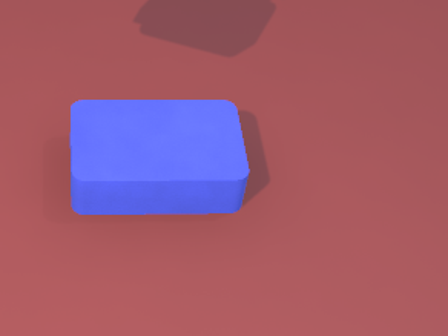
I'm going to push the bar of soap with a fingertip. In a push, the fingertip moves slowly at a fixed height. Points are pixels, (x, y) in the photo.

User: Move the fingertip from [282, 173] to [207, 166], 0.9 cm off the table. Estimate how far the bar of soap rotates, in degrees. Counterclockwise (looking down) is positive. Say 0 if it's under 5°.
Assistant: 0
